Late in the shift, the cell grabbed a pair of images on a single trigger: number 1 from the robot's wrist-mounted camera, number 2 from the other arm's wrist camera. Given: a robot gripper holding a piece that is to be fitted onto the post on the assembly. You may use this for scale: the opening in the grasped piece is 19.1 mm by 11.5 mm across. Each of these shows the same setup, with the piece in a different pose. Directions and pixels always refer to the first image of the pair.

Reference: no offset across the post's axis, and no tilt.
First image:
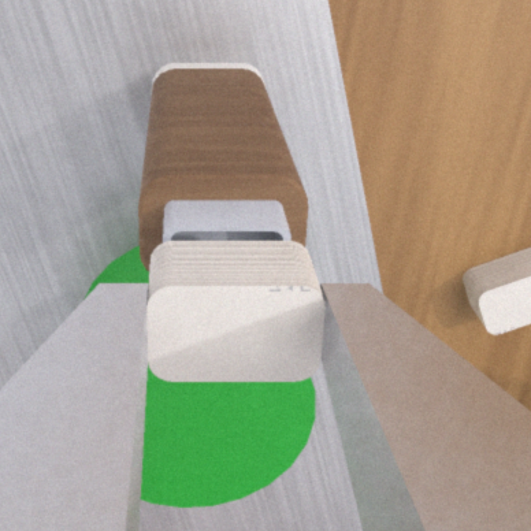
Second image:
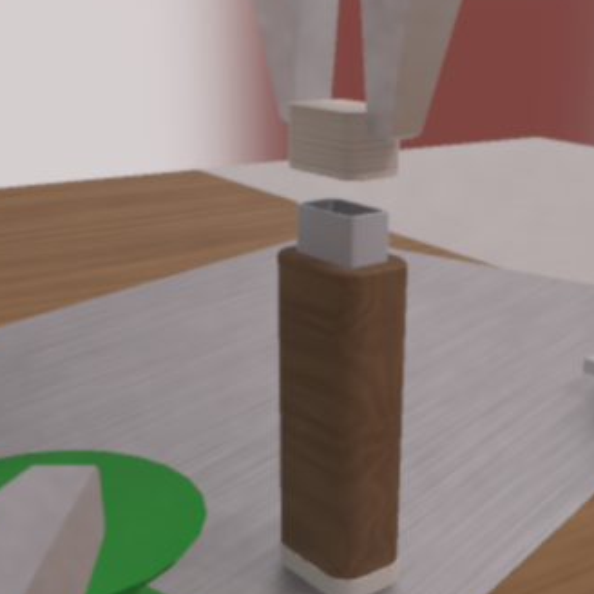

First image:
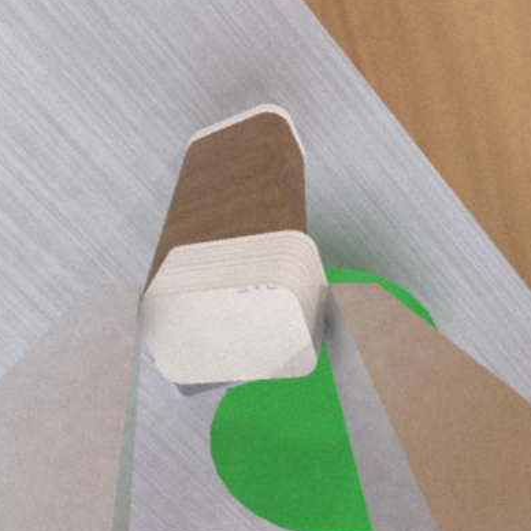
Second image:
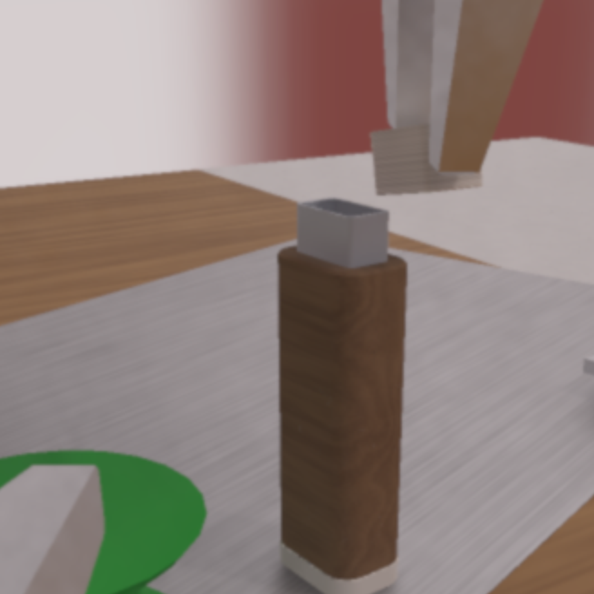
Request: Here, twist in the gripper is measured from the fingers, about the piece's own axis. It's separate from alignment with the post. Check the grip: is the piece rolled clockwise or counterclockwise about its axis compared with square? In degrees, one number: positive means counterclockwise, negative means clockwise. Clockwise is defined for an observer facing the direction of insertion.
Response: 20.1

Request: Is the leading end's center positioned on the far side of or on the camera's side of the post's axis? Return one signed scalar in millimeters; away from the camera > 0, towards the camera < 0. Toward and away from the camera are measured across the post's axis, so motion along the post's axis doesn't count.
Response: -17

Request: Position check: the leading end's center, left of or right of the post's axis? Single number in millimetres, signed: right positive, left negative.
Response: 3

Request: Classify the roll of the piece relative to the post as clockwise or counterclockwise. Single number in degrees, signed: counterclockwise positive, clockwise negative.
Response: -6.9

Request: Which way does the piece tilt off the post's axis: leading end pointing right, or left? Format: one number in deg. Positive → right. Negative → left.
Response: 10.3

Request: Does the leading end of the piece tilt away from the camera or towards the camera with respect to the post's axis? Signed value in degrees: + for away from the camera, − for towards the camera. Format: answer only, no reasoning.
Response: -4.7

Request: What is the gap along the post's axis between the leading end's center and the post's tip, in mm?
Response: 3 mm
